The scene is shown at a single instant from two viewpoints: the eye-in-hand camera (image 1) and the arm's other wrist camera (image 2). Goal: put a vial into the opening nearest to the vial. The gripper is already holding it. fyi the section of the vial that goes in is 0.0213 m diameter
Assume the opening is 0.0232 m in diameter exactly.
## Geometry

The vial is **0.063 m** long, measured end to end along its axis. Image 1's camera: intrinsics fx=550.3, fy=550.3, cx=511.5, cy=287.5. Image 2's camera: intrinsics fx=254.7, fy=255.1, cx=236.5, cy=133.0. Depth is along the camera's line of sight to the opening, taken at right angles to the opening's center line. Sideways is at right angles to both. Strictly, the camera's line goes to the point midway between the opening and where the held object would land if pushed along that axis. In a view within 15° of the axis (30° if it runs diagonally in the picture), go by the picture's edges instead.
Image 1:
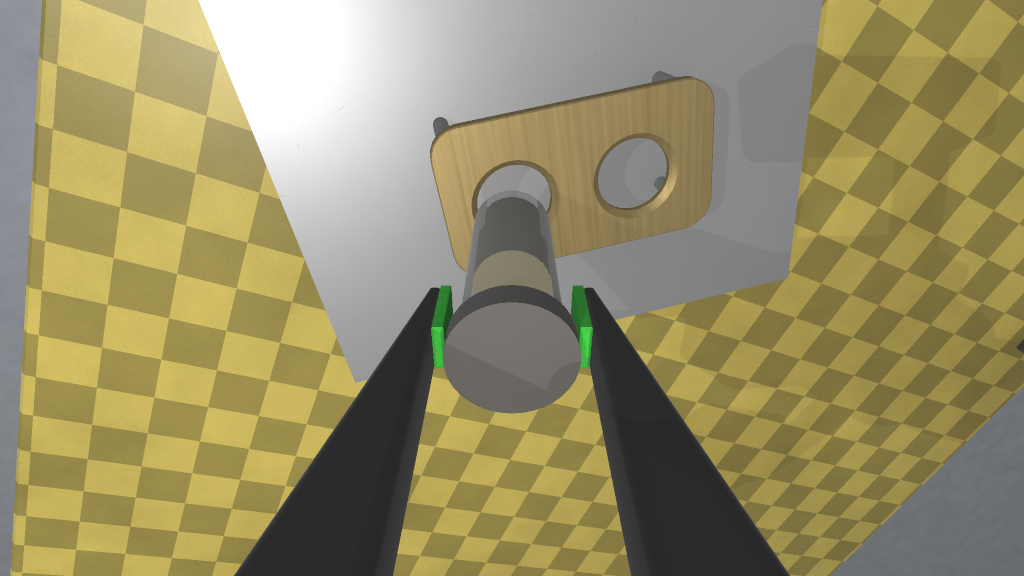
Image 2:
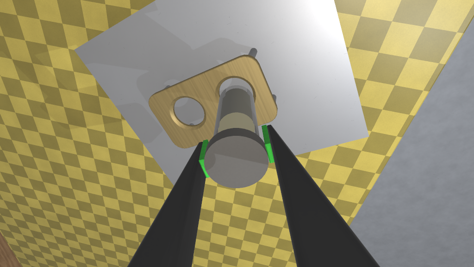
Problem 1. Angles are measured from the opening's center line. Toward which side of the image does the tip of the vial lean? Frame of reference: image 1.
Right
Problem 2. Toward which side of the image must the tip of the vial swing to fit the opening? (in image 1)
Left
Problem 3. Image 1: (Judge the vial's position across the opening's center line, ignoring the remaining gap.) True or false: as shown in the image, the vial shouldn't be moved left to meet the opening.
True
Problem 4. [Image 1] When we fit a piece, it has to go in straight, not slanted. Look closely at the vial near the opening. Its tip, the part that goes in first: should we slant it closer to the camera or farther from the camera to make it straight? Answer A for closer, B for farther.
A
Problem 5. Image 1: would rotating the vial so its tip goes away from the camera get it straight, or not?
no
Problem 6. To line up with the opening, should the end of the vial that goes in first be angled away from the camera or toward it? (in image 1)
toward
